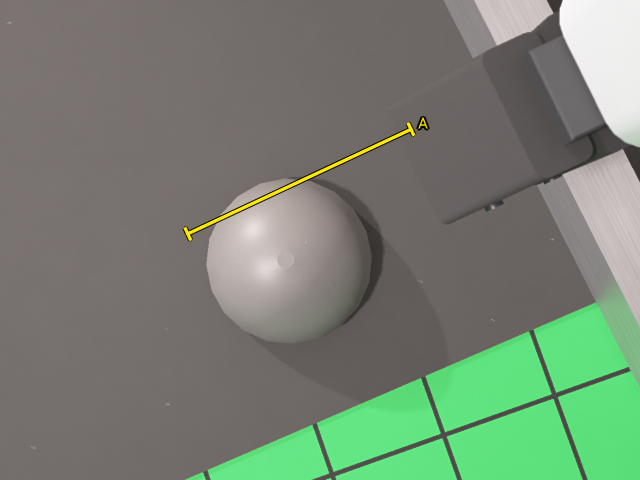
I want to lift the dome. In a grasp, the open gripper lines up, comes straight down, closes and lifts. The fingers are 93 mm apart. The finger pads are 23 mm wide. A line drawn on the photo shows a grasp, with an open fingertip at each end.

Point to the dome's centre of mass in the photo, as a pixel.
(288, 260)
